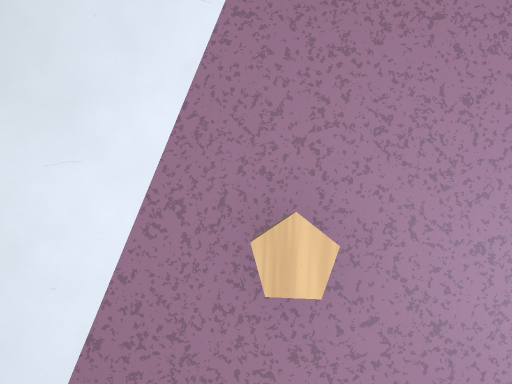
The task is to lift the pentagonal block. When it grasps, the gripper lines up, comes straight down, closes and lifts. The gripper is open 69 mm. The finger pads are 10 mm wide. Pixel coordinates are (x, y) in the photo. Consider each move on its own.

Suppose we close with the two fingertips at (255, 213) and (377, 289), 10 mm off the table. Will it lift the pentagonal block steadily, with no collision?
Yes

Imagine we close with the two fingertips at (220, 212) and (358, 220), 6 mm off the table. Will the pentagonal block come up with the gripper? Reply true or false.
false

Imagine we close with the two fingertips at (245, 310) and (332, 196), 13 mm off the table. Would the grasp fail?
No

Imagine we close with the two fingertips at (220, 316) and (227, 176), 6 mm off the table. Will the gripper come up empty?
Yes.

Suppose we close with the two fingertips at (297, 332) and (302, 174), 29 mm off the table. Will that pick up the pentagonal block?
Yes.

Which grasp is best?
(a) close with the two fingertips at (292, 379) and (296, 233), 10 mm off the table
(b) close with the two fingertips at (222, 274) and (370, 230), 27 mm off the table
(b)
